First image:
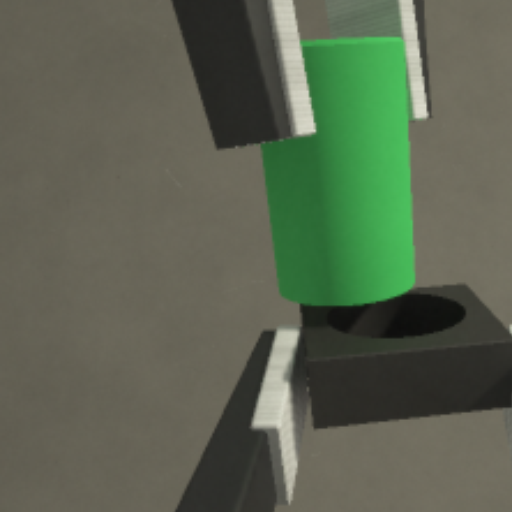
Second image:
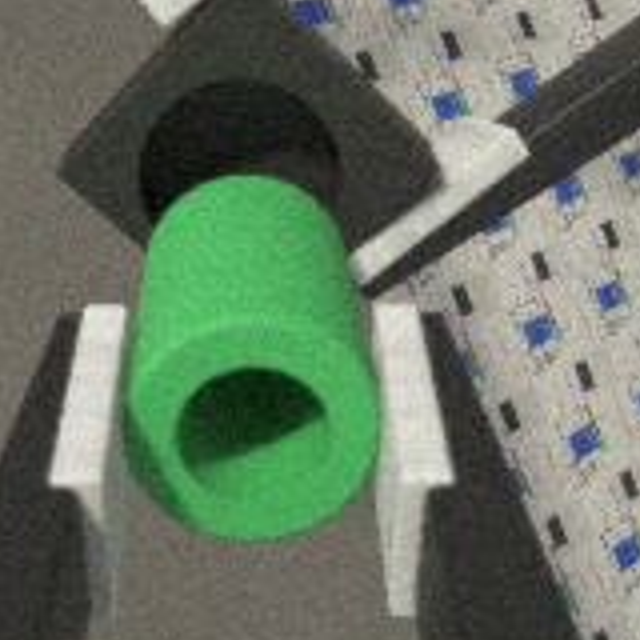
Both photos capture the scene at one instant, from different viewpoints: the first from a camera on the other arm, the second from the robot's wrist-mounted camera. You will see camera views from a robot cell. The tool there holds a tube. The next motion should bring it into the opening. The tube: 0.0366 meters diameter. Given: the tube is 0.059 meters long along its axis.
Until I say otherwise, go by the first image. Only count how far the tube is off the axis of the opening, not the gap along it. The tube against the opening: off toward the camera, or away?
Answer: away
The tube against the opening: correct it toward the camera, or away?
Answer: toward the camera
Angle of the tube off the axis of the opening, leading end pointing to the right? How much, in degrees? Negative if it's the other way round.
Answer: 1
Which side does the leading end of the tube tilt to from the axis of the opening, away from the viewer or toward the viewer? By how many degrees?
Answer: 1° away
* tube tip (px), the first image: [347, 284]
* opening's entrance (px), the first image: [396, 313]
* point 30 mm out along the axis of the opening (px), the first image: [390, 197]
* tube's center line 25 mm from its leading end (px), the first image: [339, 189]
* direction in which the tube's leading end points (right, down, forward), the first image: [0.05, 0.91, 0.41]
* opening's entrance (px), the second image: [240, 180]
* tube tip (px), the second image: [246, 272]
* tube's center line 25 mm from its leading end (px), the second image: [249, 331]
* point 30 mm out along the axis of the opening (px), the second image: [238, 240]
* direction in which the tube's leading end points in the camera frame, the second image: [-0.03, -0.46, 0.89]
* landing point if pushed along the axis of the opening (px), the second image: [246, 260]
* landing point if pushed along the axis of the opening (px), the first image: [348, 305]
